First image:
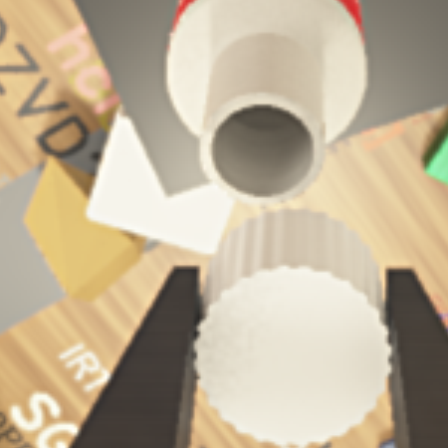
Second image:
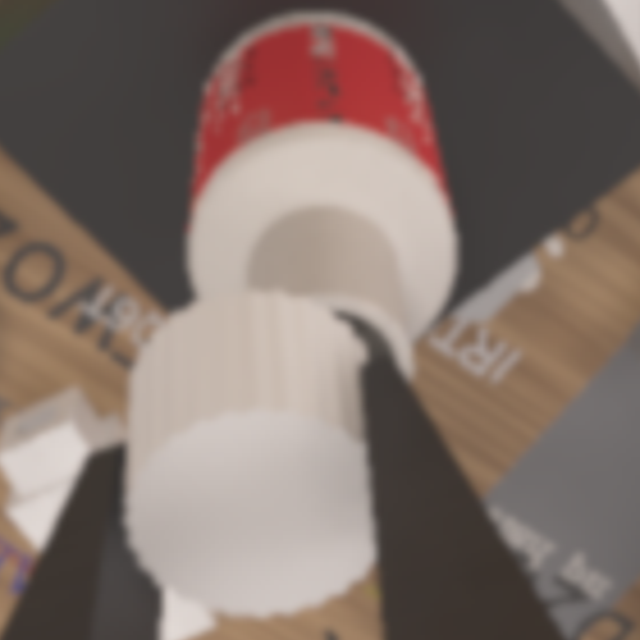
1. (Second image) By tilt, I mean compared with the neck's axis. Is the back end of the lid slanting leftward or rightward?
It slants rightward.
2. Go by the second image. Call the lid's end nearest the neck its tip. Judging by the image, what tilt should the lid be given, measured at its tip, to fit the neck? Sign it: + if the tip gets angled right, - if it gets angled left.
3°
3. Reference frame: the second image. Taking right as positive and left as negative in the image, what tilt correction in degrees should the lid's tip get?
3°
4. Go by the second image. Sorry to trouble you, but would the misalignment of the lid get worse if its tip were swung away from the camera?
No
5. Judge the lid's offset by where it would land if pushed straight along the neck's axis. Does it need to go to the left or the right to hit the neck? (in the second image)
right
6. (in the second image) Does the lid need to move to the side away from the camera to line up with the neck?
Yes
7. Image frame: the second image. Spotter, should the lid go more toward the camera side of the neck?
No
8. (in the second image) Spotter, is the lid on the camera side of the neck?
Yes
